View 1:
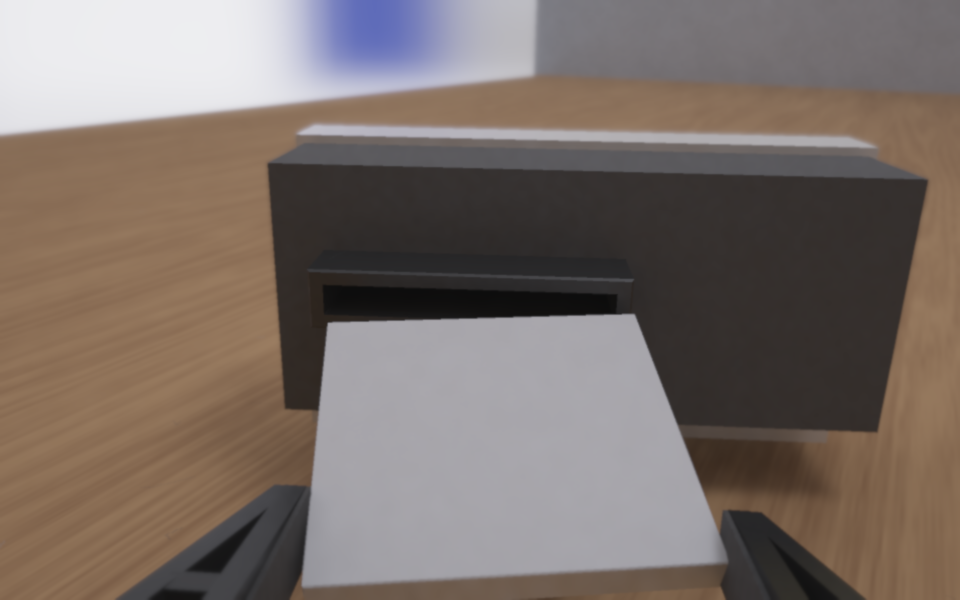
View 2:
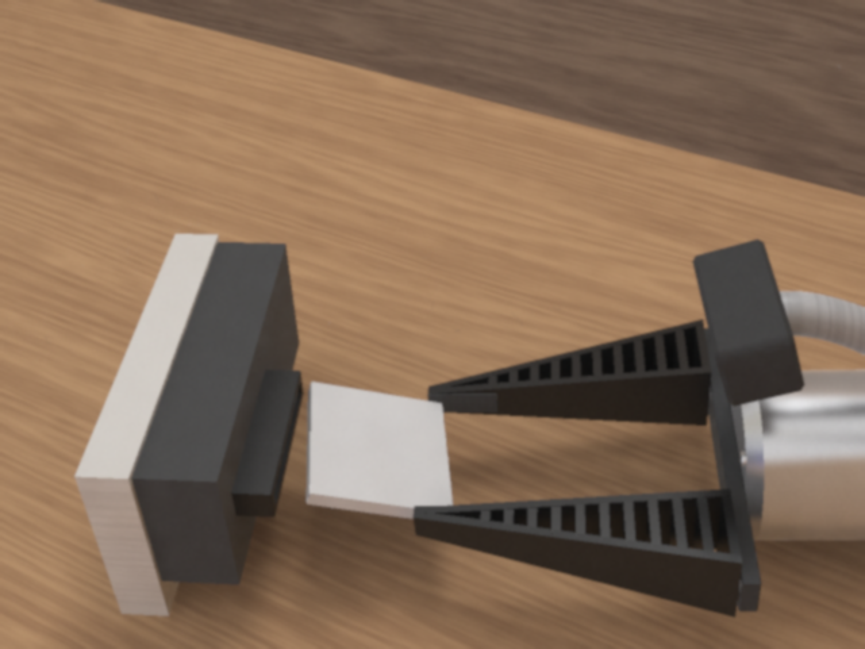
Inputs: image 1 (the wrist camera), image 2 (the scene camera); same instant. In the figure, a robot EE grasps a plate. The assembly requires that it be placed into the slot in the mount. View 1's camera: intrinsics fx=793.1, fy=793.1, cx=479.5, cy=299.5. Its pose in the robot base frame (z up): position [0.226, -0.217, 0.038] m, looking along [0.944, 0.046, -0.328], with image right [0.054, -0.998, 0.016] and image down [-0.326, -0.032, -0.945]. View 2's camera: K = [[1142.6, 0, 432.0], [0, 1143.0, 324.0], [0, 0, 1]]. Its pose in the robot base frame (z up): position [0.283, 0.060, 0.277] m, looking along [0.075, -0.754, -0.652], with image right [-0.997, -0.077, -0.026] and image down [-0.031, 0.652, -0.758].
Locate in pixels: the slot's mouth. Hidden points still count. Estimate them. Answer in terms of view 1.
[468, 304]
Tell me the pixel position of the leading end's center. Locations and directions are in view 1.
[483, 330]
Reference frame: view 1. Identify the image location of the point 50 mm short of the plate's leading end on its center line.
[519, 586]
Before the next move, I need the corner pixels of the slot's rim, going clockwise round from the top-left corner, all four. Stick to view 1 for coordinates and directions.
[322, 284], [617, 294], [615, 324], [323, 314]
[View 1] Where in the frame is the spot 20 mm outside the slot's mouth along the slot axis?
[460, 346]
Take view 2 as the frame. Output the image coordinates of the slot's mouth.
[288, 440]
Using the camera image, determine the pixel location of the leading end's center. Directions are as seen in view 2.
[308, 439]
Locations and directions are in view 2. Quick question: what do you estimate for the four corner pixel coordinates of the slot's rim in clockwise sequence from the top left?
[300, 381], [302, 393], [275, 505], [273, 493]
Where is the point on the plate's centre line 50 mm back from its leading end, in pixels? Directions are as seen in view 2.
[444, 460]
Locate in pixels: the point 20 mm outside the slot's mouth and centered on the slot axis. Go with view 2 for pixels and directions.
[346, 442]
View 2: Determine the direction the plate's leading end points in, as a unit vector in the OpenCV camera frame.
[-0.95, -0.18, -0.24]
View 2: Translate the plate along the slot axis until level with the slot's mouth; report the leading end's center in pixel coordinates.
[291, 439]
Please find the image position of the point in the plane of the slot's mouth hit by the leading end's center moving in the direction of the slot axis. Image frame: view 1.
[484, 317]
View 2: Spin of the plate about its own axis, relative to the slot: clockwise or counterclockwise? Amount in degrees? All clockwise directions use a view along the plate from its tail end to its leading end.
clockwise, 1°
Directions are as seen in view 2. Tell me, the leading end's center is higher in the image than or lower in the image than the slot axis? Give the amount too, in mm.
higher, 0.5 mm
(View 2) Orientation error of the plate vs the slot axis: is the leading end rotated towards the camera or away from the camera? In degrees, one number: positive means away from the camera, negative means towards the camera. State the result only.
-19
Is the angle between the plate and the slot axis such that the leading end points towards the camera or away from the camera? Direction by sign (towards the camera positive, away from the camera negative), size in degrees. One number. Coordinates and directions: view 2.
+19
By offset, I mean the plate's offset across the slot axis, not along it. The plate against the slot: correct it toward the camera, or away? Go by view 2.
toward the camera
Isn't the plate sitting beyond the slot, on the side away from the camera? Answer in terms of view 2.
Yes
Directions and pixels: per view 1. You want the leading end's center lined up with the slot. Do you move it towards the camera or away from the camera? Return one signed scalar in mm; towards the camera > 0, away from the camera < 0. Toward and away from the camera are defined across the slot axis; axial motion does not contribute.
+2.0
